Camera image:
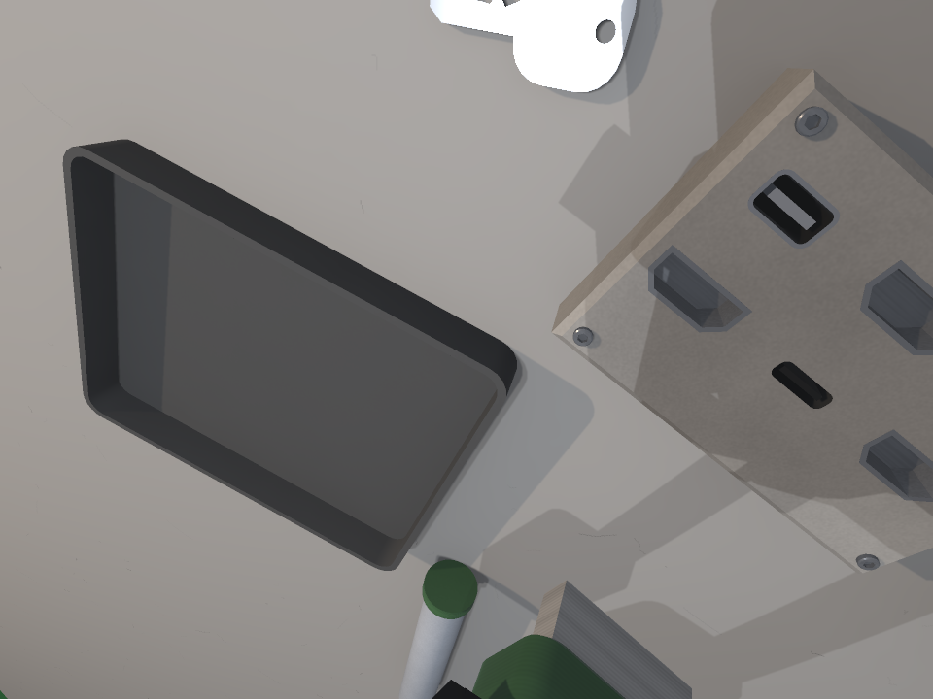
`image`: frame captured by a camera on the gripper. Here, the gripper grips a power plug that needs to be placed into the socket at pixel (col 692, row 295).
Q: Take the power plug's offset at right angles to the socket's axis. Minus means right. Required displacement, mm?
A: -16.5 mm
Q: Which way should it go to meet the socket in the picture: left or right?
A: Right
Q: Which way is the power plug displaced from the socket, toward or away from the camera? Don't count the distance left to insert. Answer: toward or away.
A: away
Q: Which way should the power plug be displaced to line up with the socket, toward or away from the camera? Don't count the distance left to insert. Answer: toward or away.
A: toward
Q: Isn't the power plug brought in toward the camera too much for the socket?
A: No
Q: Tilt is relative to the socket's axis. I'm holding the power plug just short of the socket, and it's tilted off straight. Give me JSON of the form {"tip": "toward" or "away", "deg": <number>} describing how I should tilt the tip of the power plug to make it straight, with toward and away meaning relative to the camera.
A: {"tip": "toward", "deg": 8}
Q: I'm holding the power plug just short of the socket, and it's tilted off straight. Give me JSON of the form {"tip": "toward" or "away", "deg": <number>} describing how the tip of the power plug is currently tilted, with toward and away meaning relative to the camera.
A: {"tip": "away", "deg": 8}
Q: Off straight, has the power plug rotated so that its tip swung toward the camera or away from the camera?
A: Away from the camera
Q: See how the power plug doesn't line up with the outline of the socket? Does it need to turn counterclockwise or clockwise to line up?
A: clockwise
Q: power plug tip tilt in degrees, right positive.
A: 4
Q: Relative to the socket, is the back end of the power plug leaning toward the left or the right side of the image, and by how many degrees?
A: Toward the left side, 4 degrees
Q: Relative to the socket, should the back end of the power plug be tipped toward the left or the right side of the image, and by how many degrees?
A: Toward the right side, 4 degrees
